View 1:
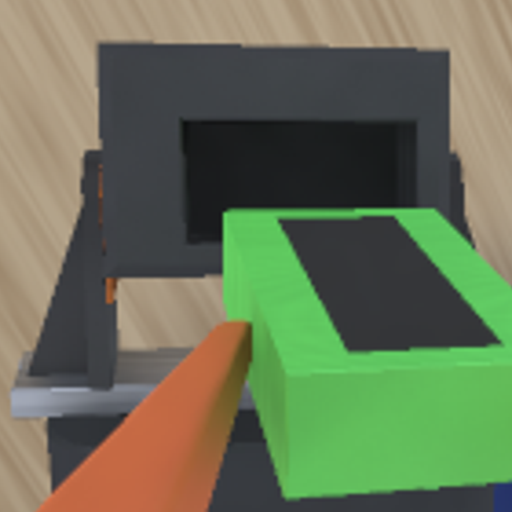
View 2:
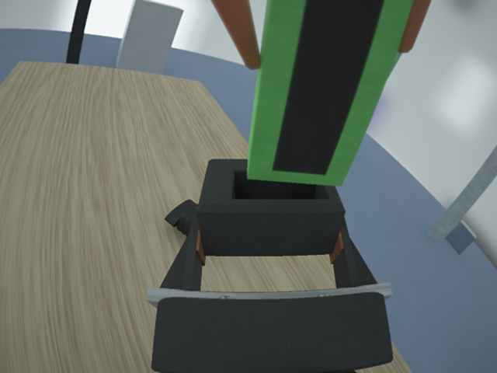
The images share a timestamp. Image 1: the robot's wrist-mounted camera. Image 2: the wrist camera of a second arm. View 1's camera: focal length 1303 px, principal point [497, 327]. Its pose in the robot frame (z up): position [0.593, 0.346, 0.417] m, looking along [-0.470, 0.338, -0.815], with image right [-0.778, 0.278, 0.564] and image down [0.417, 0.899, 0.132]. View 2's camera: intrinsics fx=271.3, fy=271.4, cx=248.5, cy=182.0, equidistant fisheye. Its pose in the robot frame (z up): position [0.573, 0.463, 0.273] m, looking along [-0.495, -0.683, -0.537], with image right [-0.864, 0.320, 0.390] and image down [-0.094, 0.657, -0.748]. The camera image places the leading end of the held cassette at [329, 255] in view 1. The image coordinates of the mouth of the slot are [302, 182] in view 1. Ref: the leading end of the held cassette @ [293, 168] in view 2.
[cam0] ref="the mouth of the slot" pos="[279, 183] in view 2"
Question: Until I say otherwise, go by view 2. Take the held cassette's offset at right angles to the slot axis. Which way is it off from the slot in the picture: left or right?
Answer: Right
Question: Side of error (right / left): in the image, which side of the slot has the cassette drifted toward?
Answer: Right
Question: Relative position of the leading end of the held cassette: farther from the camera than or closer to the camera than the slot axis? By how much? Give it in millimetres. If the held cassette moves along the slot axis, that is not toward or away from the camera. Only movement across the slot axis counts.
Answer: Closer, 10.3 mm
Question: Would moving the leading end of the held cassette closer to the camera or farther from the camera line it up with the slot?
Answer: Farther
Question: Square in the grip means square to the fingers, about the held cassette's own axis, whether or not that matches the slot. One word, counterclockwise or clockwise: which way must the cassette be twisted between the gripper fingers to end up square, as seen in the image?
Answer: counterclockwise
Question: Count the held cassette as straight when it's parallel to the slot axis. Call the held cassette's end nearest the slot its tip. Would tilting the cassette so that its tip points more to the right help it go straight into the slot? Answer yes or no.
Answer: yes
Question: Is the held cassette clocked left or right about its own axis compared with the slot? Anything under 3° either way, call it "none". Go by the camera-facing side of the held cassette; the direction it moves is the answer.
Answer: none
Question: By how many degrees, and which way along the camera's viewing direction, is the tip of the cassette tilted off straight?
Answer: 10.1° away from the camera
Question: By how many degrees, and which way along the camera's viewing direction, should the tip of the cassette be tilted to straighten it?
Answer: 10.1° toward the camera
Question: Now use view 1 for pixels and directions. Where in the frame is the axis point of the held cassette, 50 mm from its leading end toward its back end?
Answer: [397, 365]
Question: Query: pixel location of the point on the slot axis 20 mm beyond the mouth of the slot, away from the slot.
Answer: [309, 187]
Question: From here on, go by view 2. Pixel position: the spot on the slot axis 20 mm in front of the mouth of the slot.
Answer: [282, 140]
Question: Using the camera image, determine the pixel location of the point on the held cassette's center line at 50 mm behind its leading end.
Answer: [329, 30]
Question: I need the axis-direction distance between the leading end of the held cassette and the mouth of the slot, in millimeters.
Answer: 14.6 mm
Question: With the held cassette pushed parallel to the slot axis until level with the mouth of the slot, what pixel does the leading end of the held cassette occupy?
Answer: [290, 199]
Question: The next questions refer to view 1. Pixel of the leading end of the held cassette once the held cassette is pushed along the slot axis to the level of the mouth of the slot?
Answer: [323, 247]
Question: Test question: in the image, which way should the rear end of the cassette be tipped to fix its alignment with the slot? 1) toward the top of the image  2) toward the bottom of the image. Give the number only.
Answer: 1
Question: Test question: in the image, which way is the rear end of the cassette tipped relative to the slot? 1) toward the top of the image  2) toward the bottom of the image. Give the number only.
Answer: 2
